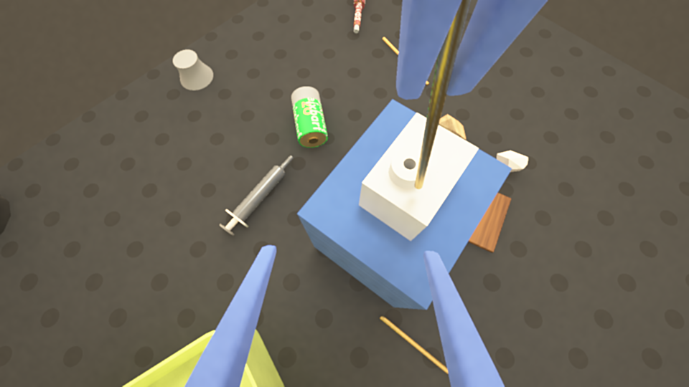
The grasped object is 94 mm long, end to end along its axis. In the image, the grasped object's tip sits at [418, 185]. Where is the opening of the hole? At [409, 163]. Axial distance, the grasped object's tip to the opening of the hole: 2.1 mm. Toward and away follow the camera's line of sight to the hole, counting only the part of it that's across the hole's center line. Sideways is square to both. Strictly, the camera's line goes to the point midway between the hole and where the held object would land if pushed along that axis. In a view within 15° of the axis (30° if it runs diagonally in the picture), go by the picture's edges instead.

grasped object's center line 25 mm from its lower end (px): [423, 162]
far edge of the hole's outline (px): [412, 158]
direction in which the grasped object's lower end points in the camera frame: [0.17, 0.33, 0.93]
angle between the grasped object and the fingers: 9°
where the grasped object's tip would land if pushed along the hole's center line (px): [417, 187]
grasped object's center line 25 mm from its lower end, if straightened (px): [433, 161]
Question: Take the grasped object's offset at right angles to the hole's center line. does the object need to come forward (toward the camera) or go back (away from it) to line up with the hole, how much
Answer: back, 10 mm
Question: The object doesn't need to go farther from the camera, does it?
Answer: Yes, it does.
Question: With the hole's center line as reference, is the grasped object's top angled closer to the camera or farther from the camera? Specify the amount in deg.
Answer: 5° closer
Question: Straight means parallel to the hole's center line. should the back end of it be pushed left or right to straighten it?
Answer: right
